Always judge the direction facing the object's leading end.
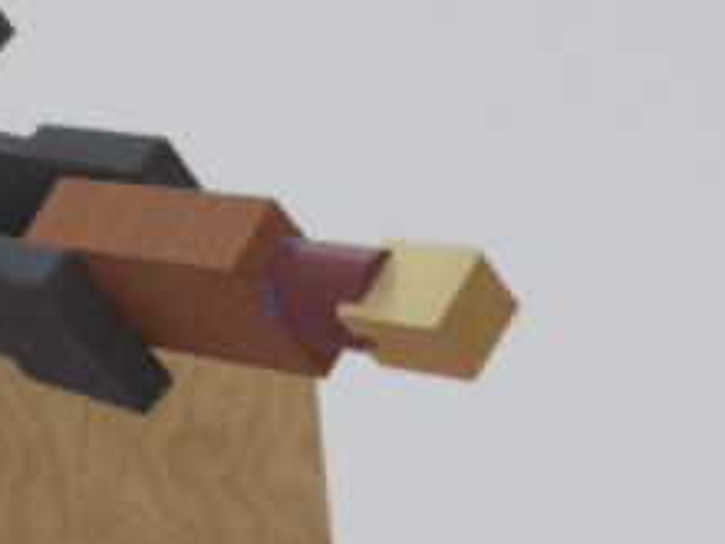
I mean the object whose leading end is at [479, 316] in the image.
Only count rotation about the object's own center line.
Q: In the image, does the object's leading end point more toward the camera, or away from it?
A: Toward
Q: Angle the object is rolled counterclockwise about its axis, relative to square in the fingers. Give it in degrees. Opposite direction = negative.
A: +6
